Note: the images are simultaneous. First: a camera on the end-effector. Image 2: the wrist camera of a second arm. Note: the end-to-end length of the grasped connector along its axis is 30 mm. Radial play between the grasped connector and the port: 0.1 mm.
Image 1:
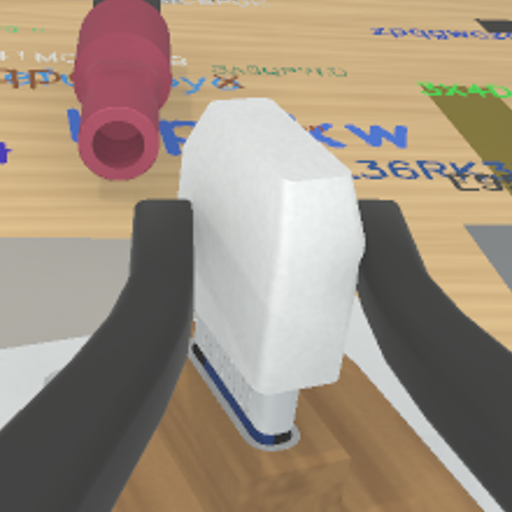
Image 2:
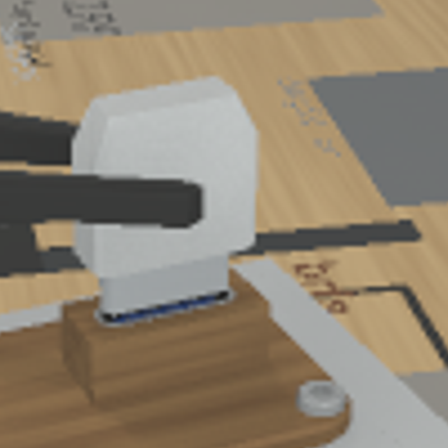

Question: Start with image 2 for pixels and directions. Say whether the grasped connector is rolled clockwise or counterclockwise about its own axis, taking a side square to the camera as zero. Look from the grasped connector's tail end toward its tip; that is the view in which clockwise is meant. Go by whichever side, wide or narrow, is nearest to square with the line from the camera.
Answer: Counterclockwise
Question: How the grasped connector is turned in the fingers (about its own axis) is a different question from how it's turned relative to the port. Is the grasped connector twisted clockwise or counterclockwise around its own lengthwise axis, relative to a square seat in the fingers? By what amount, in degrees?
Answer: Counterclockwise, 22°
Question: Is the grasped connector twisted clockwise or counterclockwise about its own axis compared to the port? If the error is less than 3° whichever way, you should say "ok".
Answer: ok
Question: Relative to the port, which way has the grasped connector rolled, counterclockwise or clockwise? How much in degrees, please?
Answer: 0°
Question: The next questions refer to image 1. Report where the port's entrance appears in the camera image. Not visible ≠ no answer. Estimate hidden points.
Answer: (239, 389)
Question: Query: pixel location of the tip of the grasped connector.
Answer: (240, 381)
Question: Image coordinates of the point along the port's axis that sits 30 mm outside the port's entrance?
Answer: (274, 144)
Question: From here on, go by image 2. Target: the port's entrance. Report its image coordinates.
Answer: (165, 304)
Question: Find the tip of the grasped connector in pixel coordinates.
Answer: (164, 297)
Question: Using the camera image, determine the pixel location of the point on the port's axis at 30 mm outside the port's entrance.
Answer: (165, 102)
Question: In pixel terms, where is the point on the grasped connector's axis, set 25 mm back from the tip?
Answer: (164, 130)
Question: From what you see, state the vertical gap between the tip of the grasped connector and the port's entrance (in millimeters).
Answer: 1 mm
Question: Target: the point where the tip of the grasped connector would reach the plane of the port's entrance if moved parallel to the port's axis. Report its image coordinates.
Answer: (164, 304)
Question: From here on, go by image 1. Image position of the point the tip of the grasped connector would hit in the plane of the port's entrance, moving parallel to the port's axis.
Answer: (239, 389)
